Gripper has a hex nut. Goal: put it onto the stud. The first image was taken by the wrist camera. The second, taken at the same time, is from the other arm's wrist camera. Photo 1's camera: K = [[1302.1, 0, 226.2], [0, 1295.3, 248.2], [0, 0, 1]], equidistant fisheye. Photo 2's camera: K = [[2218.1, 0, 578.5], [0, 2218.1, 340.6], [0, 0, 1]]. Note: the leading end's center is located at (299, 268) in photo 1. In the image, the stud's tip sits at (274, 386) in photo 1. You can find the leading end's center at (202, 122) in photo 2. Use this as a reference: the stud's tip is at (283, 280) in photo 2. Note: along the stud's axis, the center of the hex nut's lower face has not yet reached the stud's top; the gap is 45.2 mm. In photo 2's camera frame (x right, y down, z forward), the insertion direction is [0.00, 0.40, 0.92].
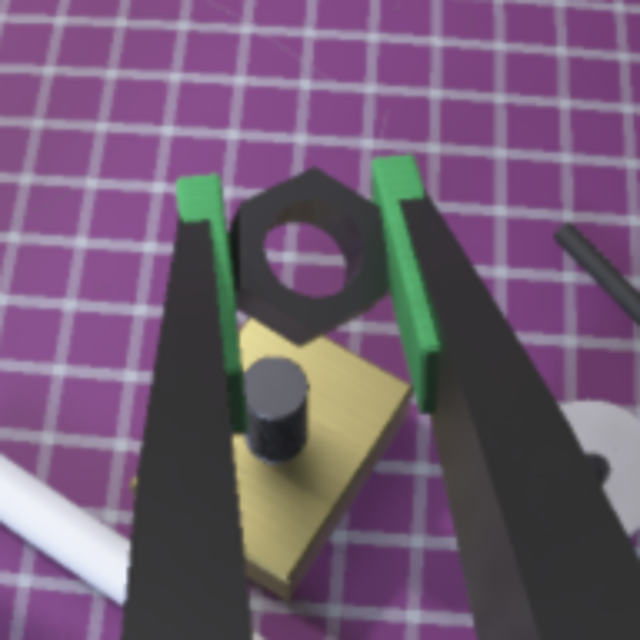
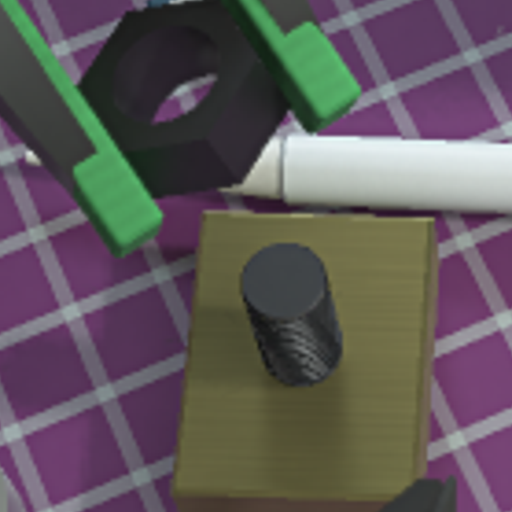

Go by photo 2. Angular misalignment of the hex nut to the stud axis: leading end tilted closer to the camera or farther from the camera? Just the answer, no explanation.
Closer
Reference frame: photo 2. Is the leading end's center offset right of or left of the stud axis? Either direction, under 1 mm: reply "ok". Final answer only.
Left
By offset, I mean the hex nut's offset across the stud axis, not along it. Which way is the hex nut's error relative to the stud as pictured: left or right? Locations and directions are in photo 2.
Left
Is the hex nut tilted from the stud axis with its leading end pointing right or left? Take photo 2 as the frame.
Right
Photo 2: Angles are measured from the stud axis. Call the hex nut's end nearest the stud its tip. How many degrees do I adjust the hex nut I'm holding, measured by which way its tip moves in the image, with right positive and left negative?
-13°
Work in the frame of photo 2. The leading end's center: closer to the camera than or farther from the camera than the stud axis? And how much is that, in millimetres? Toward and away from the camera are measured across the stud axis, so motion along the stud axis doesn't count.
0.0 mm
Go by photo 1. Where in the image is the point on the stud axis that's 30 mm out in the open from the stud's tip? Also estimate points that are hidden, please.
(271, 310)
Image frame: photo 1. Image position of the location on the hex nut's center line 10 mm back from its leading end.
(314, 248)
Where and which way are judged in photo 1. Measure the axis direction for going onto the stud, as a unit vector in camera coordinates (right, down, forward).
[0.05, 0.47, 0.88]
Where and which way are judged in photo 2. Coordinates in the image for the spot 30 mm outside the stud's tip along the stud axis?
(254, 175)
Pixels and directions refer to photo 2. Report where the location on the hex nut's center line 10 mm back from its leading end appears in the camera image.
(165, 74)
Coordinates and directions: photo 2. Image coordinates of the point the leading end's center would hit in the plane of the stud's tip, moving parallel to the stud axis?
(253, 288)
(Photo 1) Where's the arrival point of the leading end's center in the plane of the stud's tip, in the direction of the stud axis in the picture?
(297, 391)
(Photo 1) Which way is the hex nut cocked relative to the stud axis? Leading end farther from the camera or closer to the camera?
Farther
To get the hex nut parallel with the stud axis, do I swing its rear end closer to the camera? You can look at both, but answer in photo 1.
No
